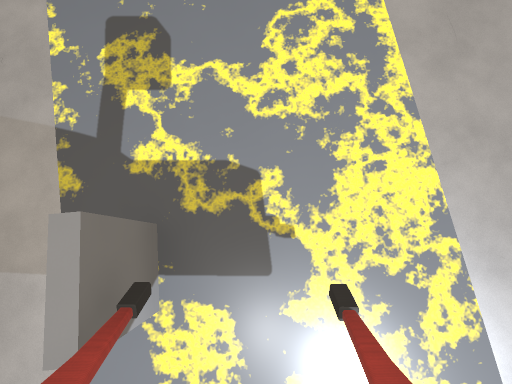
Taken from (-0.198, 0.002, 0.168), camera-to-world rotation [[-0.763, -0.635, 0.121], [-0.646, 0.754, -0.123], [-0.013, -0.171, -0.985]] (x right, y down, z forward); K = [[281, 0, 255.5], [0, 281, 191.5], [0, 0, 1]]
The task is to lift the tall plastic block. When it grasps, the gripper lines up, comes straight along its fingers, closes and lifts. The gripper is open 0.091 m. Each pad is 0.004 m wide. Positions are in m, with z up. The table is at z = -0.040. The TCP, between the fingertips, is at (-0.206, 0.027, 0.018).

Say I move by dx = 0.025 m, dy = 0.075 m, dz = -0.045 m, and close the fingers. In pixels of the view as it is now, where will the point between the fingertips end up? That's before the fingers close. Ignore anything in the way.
(141, 342)

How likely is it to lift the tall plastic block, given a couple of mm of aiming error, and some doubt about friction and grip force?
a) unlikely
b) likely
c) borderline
a
